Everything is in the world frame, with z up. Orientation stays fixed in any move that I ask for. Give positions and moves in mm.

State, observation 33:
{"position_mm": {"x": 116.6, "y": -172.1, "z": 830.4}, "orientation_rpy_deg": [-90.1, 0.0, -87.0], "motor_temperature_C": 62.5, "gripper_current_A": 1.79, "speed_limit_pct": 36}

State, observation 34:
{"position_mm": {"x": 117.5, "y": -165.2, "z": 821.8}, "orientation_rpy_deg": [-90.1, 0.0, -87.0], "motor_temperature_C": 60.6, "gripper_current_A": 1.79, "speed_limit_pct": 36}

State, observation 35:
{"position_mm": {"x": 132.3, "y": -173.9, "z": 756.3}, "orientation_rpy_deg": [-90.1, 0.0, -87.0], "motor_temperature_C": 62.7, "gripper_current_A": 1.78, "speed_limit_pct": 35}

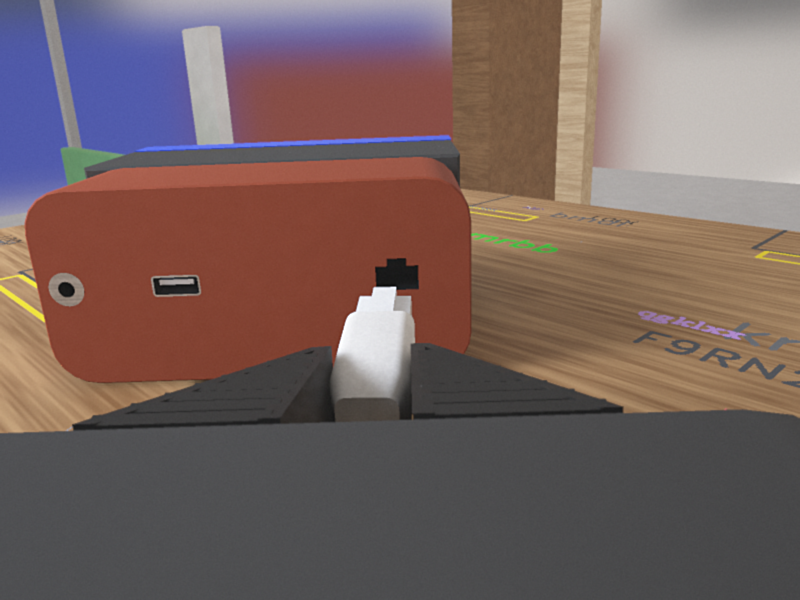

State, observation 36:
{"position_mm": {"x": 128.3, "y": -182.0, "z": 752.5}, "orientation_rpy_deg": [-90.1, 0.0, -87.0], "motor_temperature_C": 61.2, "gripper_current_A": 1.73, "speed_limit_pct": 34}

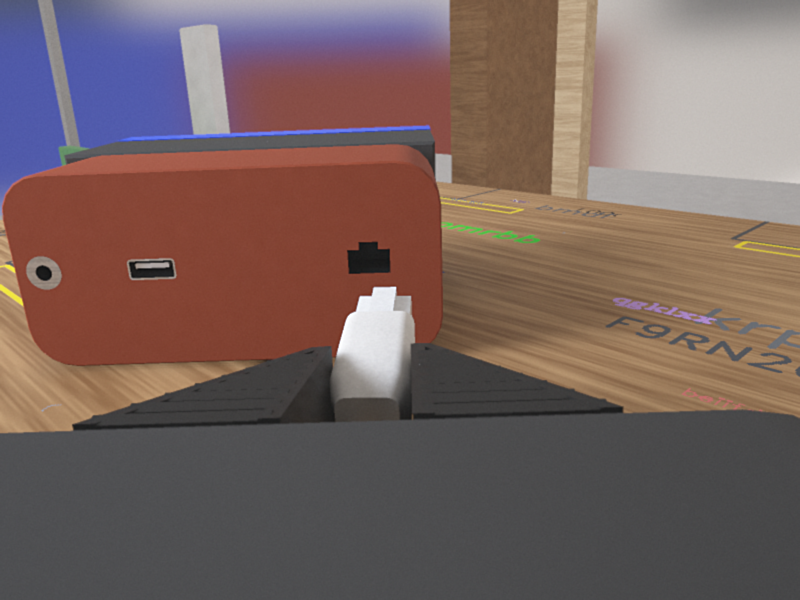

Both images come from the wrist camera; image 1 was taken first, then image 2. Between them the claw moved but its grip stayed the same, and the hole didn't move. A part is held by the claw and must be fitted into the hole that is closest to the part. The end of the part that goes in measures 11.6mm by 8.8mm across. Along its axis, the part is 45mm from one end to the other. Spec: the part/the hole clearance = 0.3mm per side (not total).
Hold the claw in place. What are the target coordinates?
{"x": 128.3, "y": -182.0, "z": 752.5}
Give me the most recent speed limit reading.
34%
